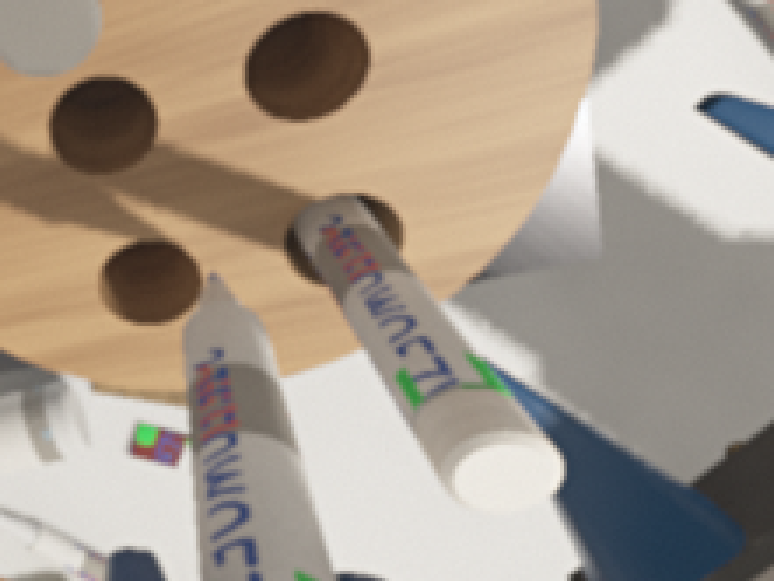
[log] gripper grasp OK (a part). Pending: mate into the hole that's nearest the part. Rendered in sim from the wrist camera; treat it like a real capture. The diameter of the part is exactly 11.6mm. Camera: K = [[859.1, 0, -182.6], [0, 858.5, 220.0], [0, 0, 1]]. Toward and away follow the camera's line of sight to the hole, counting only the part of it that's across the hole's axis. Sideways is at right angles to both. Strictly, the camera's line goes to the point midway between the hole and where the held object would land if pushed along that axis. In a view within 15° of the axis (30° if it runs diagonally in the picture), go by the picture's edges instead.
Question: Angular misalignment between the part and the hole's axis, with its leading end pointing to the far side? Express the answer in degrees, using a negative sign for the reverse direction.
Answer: 8
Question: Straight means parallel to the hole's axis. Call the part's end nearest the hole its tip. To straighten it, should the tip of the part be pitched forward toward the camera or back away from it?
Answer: The tip should be pitched forward toward the camera.
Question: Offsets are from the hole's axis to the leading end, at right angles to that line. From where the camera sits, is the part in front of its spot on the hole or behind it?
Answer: in front
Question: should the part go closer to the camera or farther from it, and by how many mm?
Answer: farther from the camera, 3 mm
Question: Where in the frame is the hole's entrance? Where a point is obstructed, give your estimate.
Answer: [149, 283]
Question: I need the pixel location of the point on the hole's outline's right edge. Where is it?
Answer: [201, 272]
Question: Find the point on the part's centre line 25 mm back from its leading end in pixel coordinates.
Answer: [223, 332]
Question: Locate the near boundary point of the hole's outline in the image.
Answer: [137, 240]
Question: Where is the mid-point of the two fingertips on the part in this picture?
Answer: [240, 575]
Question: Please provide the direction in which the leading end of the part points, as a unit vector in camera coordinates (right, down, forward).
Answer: [0.35, -0.31, 0.89]
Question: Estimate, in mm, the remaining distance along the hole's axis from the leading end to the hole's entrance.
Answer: 7 mm
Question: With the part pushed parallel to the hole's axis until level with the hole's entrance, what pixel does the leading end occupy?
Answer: [207, 256]
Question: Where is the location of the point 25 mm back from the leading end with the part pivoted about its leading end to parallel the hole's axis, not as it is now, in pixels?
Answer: [239, 349]
